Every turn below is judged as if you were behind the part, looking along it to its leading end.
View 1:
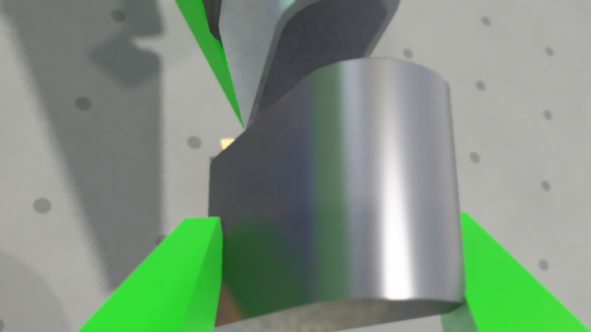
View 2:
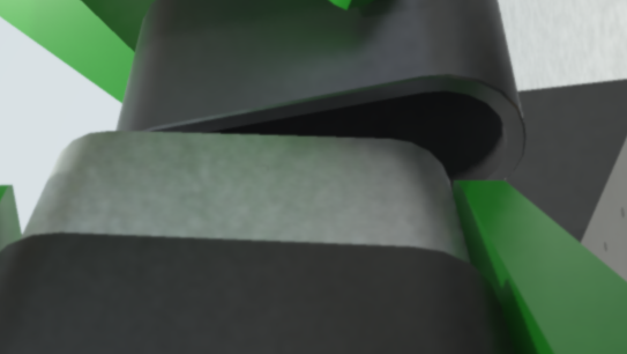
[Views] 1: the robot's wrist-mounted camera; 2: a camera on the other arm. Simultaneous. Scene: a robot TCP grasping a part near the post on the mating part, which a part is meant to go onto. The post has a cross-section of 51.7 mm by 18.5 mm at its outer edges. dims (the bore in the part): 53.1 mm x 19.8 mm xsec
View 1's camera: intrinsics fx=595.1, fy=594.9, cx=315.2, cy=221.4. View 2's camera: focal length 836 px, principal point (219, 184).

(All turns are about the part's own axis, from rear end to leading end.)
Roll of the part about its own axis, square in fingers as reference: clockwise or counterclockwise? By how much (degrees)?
clockwise, 32°
